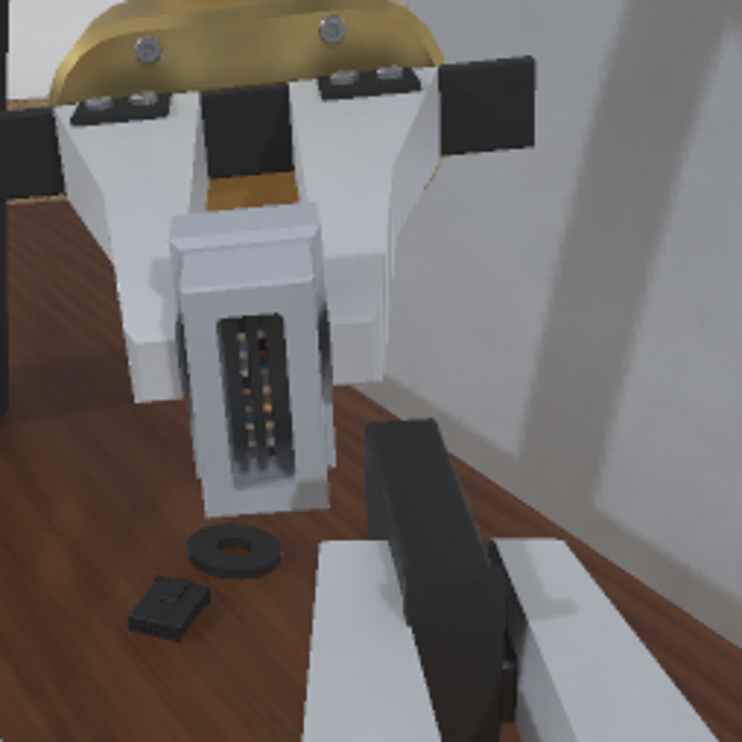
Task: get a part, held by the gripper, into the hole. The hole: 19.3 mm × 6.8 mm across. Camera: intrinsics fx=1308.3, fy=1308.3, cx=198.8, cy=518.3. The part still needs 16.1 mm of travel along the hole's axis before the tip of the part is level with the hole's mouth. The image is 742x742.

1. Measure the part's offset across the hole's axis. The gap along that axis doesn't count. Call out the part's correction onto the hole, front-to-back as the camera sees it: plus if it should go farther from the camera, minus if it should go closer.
-6 mm

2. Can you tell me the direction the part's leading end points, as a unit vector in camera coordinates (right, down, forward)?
[-0.01, -0.49, 0.87]

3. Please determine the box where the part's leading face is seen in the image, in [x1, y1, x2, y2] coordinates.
[363, 416, 436, 599]

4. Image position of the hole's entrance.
x=257, y=405

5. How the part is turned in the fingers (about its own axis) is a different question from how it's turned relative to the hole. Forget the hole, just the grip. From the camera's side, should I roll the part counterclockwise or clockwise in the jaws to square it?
clockwise

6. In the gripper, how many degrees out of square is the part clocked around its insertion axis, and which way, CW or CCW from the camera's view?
4° CCW

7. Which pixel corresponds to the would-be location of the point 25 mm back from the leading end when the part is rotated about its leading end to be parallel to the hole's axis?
x=436, y=663

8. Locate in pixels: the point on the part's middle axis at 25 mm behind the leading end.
x=446, y=670

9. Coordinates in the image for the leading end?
x=400, y=511

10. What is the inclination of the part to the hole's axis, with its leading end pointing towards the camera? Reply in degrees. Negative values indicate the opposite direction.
2

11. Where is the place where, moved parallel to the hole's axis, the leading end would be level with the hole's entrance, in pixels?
x=383, y=439

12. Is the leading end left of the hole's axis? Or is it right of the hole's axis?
right
